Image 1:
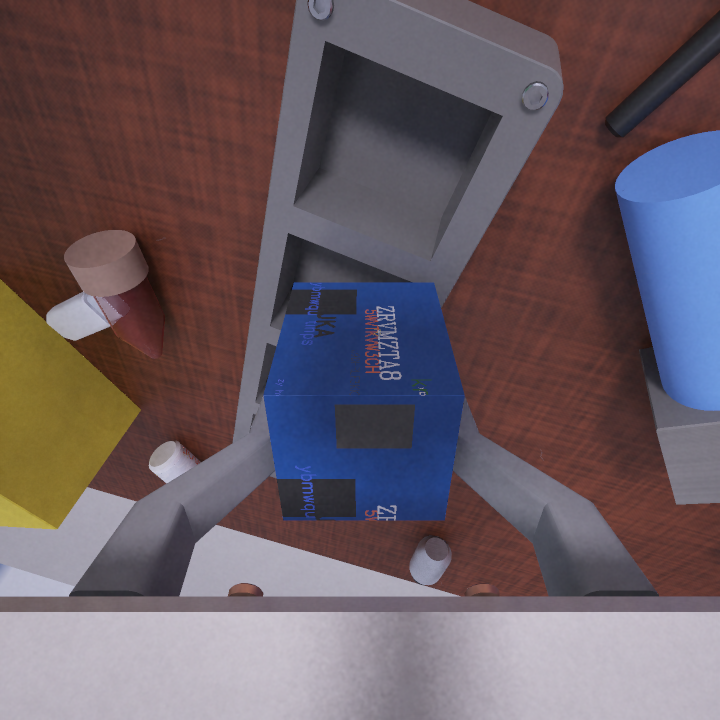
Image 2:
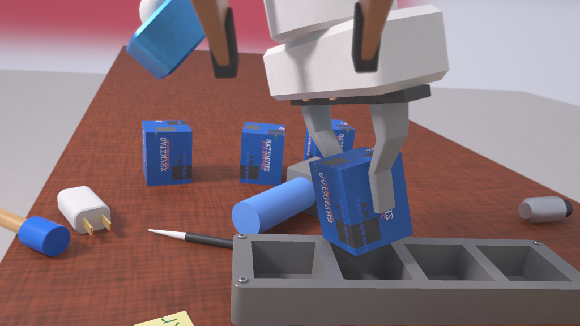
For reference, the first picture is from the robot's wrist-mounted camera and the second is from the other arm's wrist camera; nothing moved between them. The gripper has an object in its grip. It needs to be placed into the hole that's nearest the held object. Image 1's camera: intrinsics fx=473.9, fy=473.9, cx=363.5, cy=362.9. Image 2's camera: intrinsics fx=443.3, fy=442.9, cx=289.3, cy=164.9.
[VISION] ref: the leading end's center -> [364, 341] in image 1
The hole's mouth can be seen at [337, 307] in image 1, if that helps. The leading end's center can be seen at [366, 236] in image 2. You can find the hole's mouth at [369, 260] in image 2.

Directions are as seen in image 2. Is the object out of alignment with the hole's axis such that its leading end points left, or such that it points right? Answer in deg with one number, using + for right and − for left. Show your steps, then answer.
Leading end at [366, 236]
50 mm back along its center line: [353, 160]
If it were straight, that would be at [378, 162]
The difference has a component of 25.0 px left
At about 1.67 px/mm, that's 25.0 / 1.67 = 15.0 mm
Its tail end leans asin(15.0 / 50) = 17° that way, so its leading end points right
=> 17
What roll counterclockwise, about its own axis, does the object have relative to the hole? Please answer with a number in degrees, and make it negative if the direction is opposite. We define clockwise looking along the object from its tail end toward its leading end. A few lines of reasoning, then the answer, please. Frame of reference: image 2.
Across its leading end, its midline runs from [338, 246] to [392, 226]
Matched to the hole, that would run from [334, 243] to [397, 229]
So it's rolled about 18° counterclockwise
=> 18
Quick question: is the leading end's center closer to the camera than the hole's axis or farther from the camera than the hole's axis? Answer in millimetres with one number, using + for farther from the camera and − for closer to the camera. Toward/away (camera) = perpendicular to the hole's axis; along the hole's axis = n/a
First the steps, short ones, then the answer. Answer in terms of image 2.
Image 2: leading end at [366, 236], hole at [369, 260]
Image 1: leading end at [364, 341], hole at [337, 307]
Let g be the gap along the axis, d the offset away from image 2's camera, and s the offset to the right in image 2
s ≈ -4.1 mm
In image 2 it looks 14.3 mm out along the axis: 0.87 g + 0.5 d = 14.3
In image 1 it looks 12.0 mm across the axis (right is positive): 0.95 d - 0.3 s = 12.0
Solving: g = 9.9 mm, d = 11.3 mm
=> 11.3
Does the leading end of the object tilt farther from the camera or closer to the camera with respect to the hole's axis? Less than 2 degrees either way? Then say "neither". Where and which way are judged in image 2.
closer
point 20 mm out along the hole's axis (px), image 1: [319, 349]
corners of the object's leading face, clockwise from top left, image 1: [293, 282], [434, 282], [423, 391], [304, 391]
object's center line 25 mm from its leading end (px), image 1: [364, 390]
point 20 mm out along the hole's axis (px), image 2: [373, 231]
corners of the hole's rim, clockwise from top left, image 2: [329, 242], [390, 243], [413, 280], [343, 279]
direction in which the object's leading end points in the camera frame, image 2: [0.19, 0.96, 0.20]
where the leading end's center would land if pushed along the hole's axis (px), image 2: [364, 249]
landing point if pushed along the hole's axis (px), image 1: [371, 320]
